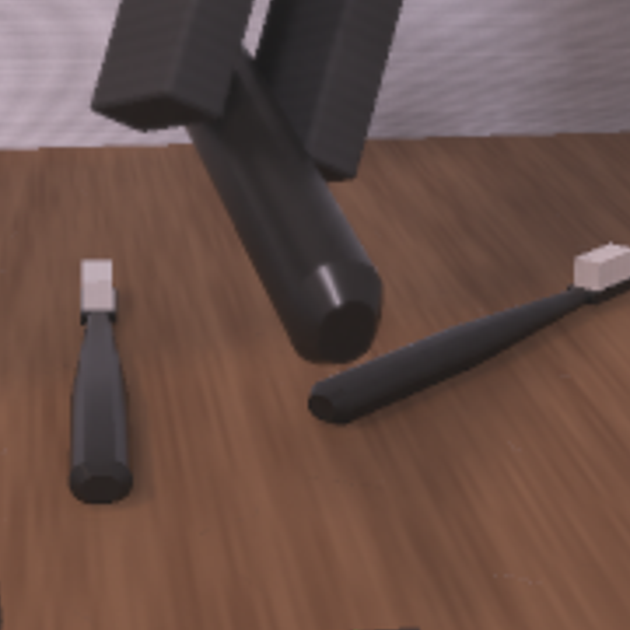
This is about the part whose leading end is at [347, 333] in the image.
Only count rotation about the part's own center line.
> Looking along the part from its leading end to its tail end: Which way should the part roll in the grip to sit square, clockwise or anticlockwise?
Clockwise
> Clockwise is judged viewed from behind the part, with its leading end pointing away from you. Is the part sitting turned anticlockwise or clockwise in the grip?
Clockwise
